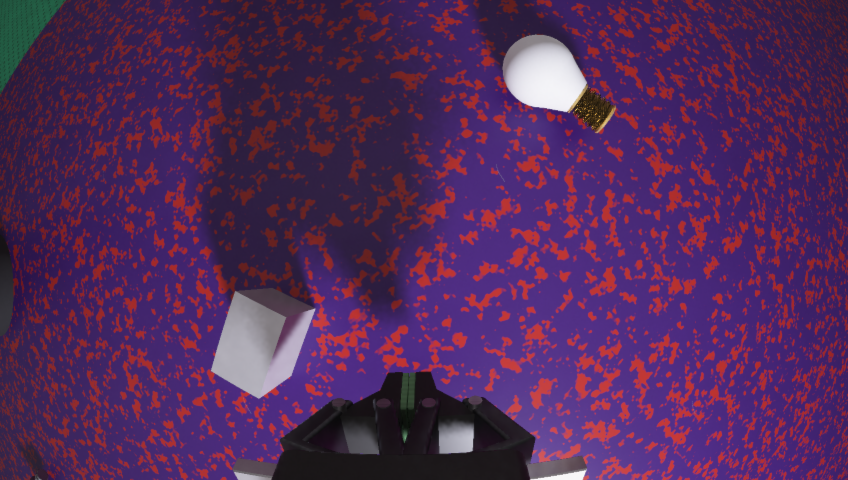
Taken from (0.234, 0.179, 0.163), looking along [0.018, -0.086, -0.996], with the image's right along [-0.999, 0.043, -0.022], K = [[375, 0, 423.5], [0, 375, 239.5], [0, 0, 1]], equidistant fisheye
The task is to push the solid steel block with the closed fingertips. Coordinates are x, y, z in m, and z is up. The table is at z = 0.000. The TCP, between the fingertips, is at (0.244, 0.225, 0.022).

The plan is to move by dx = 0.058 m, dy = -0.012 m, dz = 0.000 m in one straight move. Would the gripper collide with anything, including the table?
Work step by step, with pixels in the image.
Path of the gripper's tip: (410, 391) to (268, 360)
Height above the table: 0.022 m to 0.022 m
After 0.034 m, a finger hits the solid steel block at (268, 369).
Answer: Yes.

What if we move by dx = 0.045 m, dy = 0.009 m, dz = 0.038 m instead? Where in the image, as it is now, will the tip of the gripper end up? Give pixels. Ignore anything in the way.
(265, 448)

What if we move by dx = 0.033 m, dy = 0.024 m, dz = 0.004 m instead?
(332, 447)

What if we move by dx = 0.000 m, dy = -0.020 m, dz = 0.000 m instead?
(408, 343)

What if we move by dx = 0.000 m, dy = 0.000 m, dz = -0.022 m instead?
(413, 376)
